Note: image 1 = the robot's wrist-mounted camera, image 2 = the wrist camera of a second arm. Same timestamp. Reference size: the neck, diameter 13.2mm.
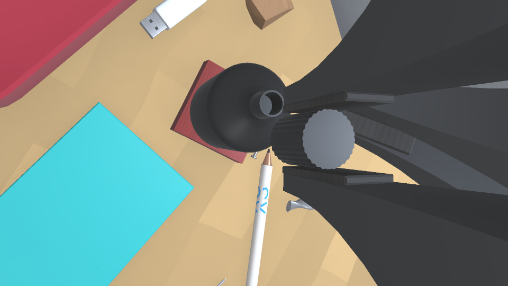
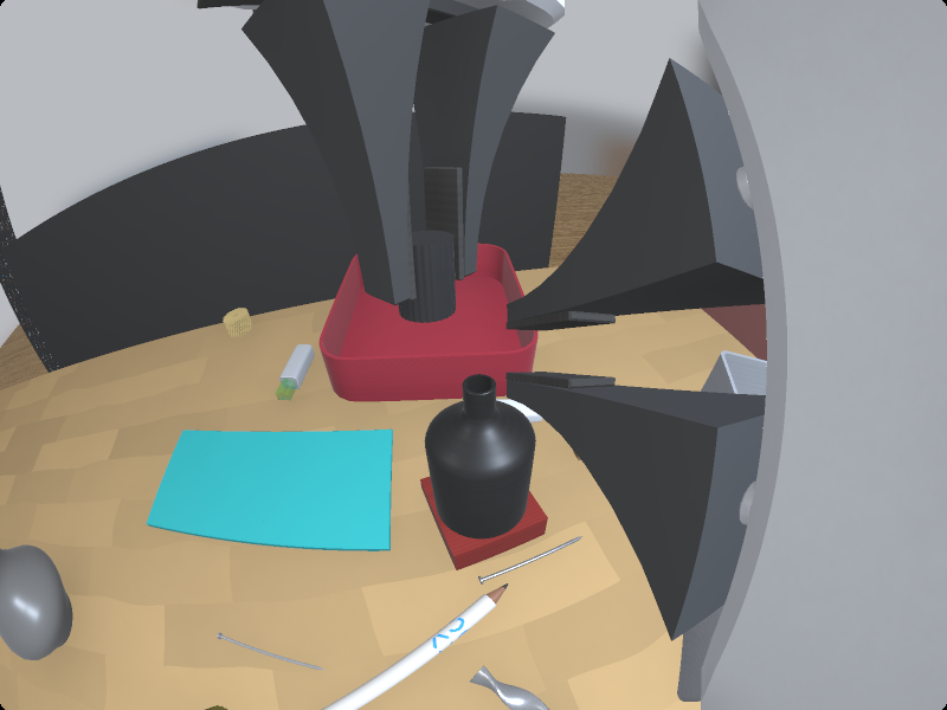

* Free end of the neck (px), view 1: (272, 103)
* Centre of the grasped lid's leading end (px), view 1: (293, 139)
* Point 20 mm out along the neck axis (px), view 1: (291, 99)
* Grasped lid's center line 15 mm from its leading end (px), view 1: (314, 139)
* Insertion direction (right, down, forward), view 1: [-0.34, -0.03, 0.94]
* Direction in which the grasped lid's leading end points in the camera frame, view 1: [-0.34, 0.00, 0.94]
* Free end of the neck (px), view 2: (479, 383)
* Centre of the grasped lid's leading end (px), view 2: (427, 309)
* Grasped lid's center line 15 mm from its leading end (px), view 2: (424, 265)
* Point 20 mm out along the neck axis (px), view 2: (478, 340)
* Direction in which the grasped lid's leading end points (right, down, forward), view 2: [0.01, 0.84, 0.54]
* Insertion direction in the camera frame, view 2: [0.02, 0.83, 0.55]
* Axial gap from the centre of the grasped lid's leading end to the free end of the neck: 36.6 mm
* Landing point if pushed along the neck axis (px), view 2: (436, 397)
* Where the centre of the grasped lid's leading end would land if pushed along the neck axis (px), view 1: (257, 138)

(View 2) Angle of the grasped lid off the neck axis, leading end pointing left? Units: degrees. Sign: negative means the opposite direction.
+1

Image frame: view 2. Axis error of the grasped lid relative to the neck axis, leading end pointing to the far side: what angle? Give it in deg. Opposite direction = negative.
-1

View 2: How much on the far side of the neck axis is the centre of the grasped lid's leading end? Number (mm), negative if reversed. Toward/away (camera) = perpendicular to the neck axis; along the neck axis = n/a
-6.5

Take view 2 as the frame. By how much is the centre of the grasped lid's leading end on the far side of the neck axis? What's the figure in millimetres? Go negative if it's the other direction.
-6.5

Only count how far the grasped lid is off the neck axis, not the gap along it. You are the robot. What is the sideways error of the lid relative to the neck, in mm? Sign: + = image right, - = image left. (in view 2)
-16.6 mm

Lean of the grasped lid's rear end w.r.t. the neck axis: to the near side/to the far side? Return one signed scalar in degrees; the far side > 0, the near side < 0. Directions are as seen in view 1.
0
